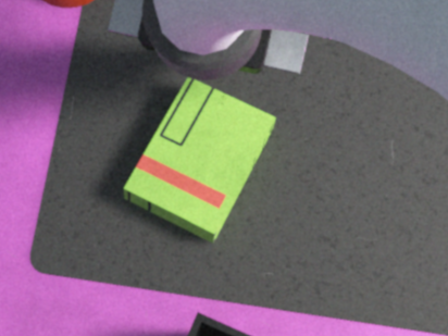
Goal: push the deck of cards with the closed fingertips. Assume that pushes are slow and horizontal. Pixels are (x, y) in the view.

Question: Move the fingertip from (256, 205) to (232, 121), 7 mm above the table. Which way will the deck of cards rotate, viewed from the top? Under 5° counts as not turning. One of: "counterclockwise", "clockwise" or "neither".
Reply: counterclockwise

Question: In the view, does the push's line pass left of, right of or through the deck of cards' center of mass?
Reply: Right of it

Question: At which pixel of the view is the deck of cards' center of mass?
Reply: (200, 157)

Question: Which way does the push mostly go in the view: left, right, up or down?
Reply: up
